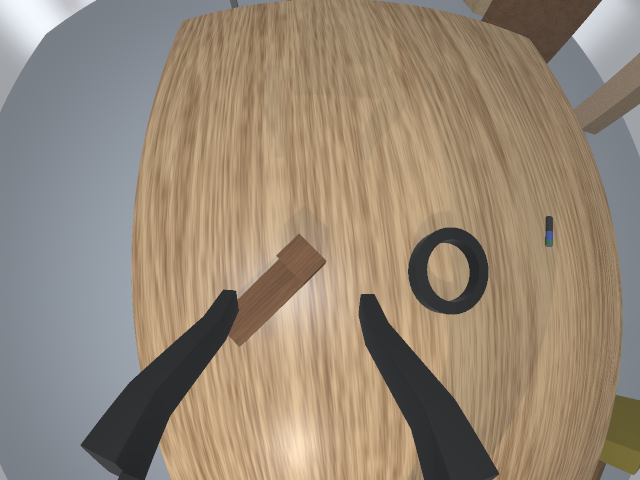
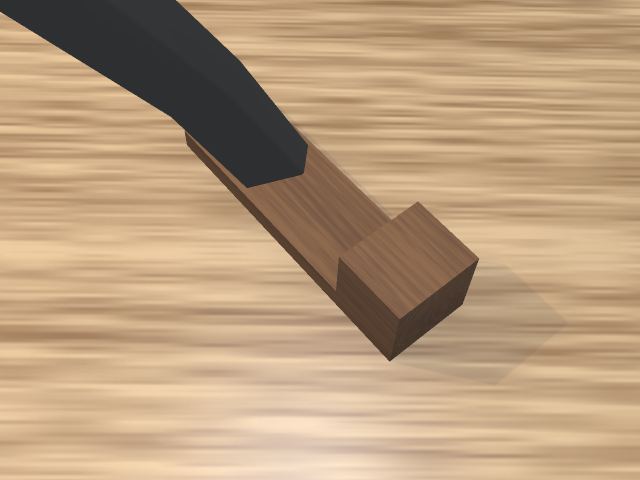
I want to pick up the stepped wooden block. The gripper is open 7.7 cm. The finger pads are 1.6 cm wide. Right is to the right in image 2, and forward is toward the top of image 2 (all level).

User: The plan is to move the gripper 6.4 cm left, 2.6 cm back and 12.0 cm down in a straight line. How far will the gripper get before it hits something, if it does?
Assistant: All the way
